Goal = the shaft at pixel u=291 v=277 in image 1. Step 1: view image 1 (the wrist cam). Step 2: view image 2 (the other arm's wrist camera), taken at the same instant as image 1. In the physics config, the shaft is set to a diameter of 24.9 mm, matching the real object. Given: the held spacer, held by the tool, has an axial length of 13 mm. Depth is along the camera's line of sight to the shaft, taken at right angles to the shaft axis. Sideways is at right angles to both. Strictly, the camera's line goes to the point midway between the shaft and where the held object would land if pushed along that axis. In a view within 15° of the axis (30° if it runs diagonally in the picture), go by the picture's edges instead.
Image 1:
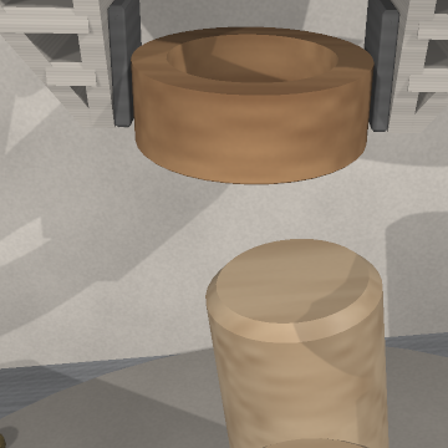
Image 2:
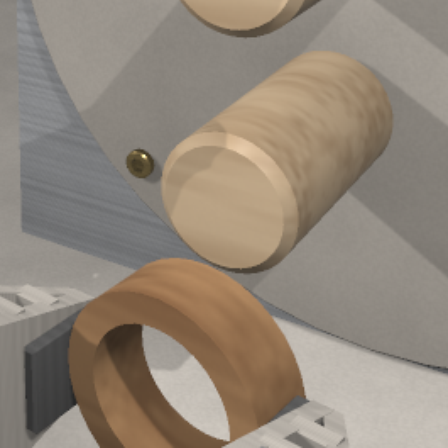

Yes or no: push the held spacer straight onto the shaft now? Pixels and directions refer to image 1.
No. Swing the held spacer's back end 7° left, pivoting on its leading end. Shift the held spacer 3.7 mm right and 20.3 mm toward the camera. Then slide it straight on.
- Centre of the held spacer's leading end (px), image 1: (250, 136)
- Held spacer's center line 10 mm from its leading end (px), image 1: (251, 74)
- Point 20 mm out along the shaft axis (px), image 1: (278, 146)
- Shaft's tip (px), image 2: (222, 207)
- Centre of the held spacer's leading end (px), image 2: (206, 364)
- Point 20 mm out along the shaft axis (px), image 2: (163, 260)
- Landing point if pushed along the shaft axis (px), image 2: (243, 324)
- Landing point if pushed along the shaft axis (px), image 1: (259, 212)
